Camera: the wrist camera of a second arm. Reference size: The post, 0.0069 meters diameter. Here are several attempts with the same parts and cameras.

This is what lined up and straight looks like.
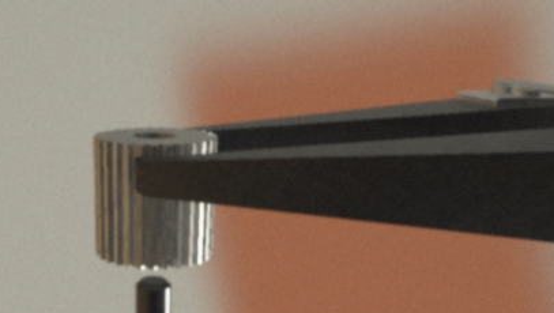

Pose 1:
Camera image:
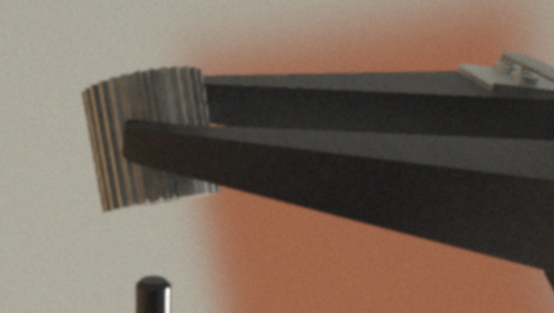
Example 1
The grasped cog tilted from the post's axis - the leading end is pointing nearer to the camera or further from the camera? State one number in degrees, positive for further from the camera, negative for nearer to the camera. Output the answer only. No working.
-15
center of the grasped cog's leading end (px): (161,202)
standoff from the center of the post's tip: 14.9 mm
